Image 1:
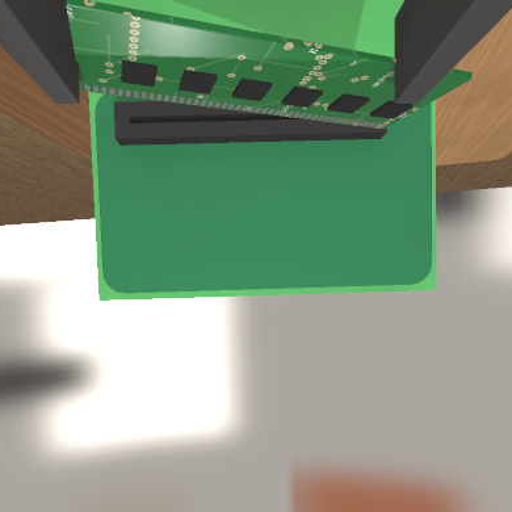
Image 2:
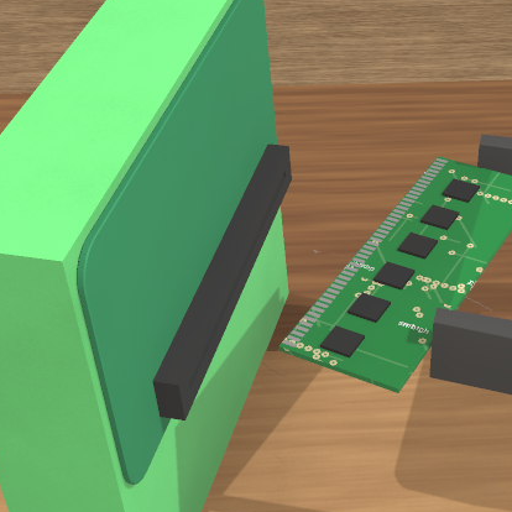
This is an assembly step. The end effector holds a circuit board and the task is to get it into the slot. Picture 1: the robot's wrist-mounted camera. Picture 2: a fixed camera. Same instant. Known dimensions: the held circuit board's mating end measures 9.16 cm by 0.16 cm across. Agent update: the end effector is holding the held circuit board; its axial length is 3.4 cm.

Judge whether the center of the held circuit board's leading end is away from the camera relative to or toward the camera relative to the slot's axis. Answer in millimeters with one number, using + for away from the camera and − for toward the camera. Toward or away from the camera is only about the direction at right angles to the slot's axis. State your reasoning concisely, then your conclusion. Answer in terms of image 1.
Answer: Image 1: leading end at (249, 109), slot at (251, 117)
Image 2: leading end at (365, 244), slot at (242, 269)
Let g be the gap along the axis, d the offset away from image 1's camera, and s the offset to the right in image 1
s ≈ -0.8 mm
In image 1 it looks 1.9 mm out along the axis: 0.39 g + 0.92 d + 0.01 s = 1.9
In image 2 it looks 32.9 mm out along the axis: 0.96 g + 0.17 d - 0.23 s = 32.9
Solving: g = 36.4 mm, d = -13.4 mm
So: -13.4

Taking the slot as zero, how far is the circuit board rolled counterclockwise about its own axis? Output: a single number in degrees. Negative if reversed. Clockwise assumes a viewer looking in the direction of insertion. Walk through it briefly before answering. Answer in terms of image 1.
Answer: Across its leading end, its midline runs from (90, 89) to (377, 125)
Matched to the slot, that would run from (90, 93) to (377, 122)
So it's rolled about 1° clockwise
So: -1

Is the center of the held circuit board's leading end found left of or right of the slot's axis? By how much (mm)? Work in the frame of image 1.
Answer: 0.8 mm left

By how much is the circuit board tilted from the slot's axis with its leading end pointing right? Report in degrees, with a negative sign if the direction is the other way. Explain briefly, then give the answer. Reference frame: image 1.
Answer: Leading end at (249, 109)
30 mm back along its center line: (292, 54)
If it were straight, that would be at (255, 47)
The difference has a component of 38.0 px right
At about 4.57 px/mm, that's 38.0 / 4.57 = 8.3 mm
Its tail end leans asin(8.3 / 30) = 16° that way, so its leading end points left
So: -16
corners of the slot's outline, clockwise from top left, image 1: (132, 116), (368, 110), (368, 117), (133, 123)
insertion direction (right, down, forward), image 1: [-0.02, -0.06, 1.00]
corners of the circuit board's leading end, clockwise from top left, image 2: (434, 160), (434, 164), (283, 344), (282, 340)
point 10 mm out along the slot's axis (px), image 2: (275, 273)
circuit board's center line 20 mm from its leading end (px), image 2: (429, 263)
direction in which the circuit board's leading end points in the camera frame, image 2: [-0.88, -0.24, 0.40]
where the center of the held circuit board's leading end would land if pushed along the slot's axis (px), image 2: (240, 228)
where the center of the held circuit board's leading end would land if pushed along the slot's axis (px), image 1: (245, 152)
